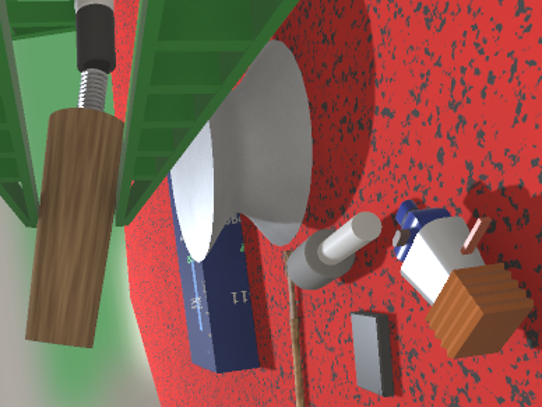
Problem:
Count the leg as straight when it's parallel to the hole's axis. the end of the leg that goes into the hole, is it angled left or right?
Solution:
right
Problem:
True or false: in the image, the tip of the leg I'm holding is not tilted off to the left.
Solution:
True
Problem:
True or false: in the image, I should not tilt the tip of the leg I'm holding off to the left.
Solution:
False
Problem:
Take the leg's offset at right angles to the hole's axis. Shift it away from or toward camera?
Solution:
Away
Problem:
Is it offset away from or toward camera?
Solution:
Toward
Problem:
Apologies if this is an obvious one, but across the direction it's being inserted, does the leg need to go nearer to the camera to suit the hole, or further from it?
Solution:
further
